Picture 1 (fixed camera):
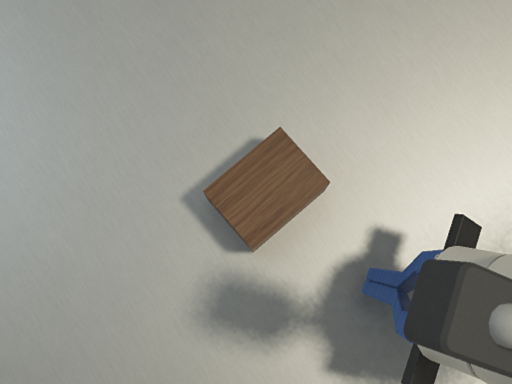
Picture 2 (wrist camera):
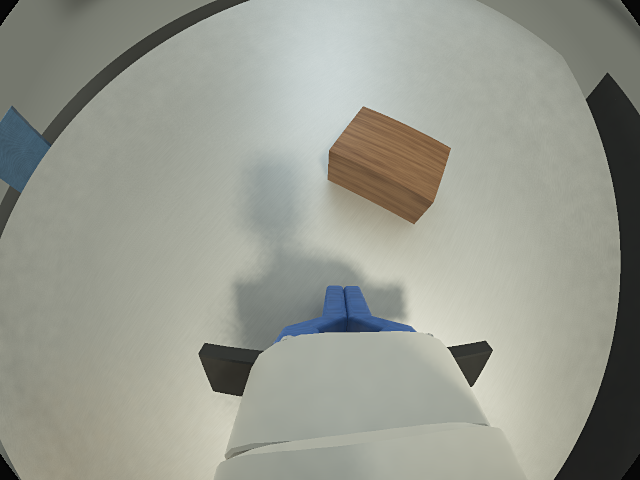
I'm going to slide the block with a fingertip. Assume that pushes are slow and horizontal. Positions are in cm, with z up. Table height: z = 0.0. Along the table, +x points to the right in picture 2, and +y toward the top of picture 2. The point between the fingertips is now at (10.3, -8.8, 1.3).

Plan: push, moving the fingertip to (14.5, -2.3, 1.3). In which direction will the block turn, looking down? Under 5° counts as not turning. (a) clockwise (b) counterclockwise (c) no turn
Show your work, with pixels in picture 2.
The push goes from (342, 297) to (412, 178).
In picture 2, it goes mostly up.
The center of mass is at (389, 162).
The push's line passes right of the center of mass.
Pushing up, right of the center of mass, turns it counterclockwise.
Answer: b

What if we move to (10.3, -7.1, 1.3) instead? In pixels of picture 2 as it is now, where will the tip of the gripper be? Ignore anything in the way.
(342, 261)

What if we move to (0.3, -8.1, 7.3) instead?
(68, 239)

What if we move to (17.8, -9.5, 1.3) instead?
(482, 300)

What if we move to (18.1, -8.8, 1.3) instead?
(485, 288)
